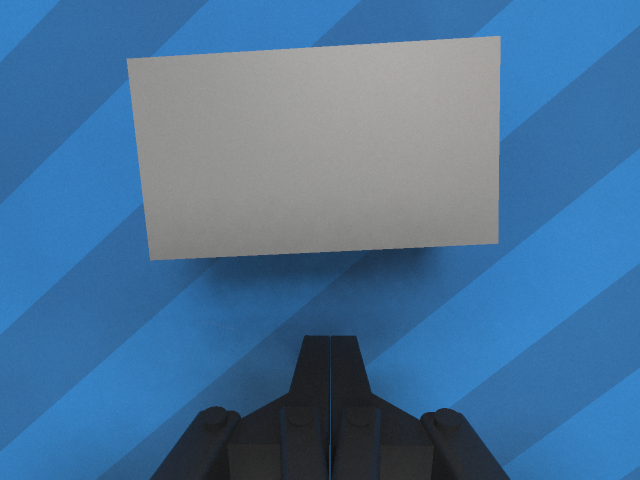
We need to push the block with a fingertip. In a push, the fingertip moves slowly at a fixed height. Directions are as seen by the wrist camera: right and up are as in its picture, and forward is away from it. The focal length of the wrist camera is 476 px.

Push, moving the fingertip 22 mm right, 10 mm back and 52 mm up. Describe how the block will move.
It slides, and turns counterclockwise by about 20° (seen from above).

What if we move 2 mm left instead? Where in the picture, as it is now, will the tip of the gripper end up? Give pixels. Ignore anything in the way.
[322, 375]
